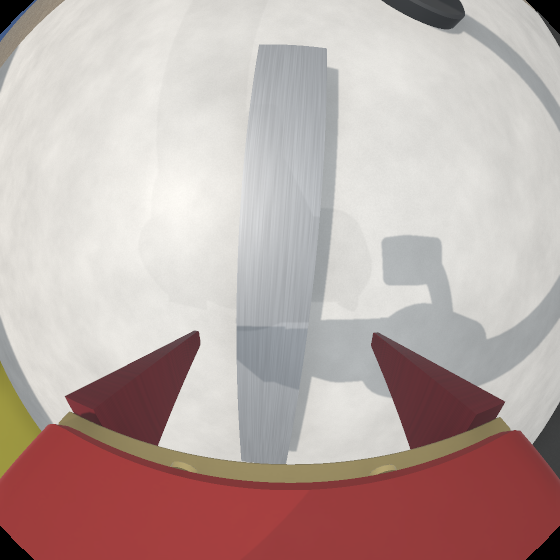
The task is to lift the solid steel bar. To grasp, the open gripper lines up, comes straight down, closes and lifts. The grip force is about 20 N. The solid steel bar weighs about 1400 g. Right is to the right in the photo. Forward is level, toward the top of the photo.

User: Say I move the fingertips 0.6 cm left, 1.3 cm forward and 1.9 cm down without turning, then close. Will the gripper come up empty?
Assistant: No.

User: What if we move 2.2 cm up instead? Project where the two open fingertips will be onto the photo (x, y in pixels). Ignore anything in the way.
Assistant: (181, 362) and (389, 365)
